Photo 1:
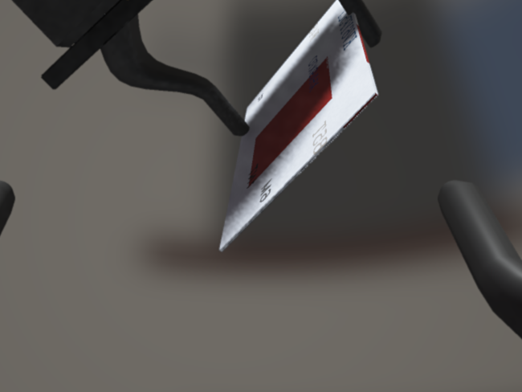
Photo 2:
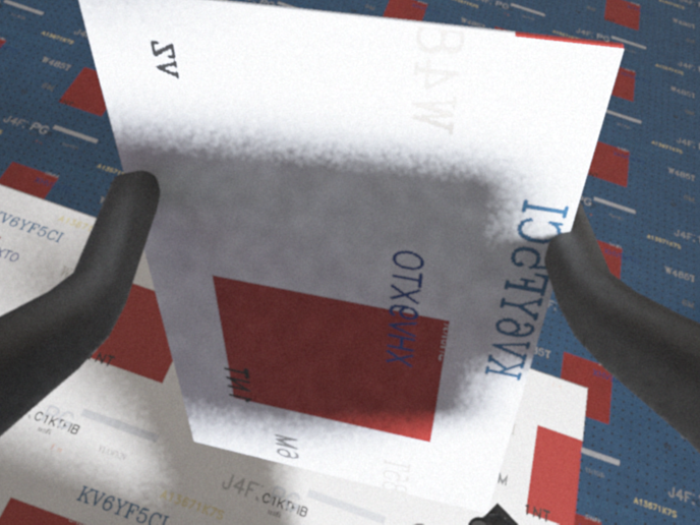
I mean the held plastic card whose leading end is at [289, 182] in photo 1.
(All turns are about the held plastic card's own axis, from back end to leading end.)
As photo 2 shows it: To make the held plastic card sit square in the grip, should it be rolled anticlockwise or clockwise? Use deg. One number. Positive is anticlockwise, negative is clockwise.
15
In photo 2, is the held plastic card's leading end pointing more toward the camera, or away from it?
away
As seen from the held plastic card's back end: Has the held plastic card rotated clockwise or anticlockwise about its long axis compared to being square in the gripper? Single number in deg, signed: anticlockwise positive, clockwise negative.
-15
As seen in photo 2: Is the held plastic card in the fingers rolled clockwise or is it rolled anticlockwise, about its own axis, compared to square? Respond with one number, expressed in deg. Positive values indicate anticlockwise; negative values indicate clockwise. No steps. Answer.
-15
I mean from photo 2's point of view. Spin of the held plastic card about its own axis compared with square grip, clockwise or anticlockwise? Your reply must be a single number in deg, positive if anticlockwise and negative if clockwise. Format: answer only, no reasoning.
-15
